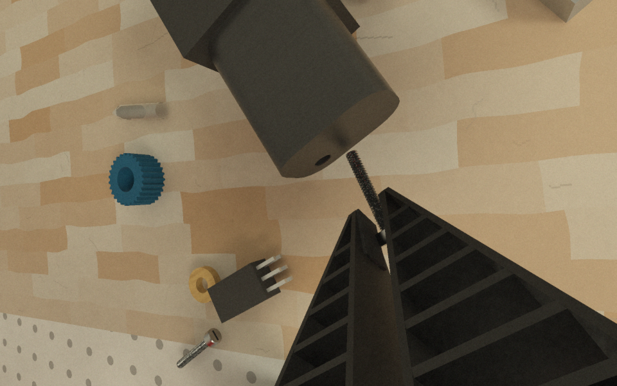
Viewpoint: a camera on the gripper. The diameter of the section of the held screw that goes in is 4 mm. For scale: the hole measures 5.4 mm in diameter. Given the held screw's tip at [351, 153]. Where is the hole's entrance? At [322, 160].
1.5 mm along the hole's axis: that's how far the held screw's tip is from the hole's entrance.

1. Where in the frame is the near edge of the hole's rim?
[321, 158]

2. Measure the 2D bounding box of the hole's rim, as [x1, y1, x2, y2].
[315, 155, 330, 166]

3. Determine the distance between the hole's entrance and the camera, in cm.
10.9 cm

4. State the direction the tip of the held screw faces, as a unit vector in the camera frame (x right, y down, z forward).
[-0.37, -0.89, 0.27]

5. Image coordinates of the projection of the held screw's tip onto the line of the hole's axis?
[325, 164]

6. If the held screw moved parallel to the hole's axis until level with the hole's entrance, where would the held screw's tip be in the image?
[348, 149]

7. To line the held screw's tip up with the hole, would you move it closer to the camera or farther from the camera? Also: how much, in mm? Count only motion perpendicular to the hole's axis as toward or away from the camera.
Closer, 4.9 mm

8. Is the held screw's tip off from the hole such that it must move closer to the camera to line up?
Yes

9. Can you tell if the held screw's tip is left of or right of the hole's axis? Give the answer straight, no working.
Right

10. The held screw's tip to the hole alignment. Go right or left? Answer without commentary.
Left
